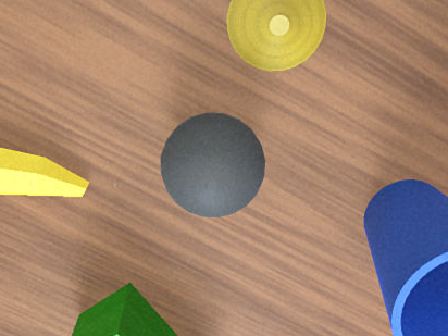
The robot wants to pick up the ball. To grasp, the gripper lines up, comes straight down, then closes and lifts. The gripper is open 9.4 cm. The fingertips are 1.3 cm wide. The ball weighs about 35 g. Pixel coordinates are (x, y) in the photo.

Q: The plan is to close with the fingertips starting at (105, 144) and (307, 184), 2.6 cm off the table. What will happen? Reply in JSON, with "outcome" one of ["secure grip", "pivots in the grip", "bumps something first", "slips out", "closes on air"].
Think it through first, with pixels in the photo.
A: Way in: clear.
The fingers overlap it by 2.2 cm from their tips.
Width at the pads: 4.6 cm
Once gripped, the pads press on it about 10° from head-on.
Weight: about 35 g
Center of mass: (212, 165), 0.1 cm horizontally from the middle of where it's gripped
The pads can hold that.
Answer: {"outcome": "secure grip"}
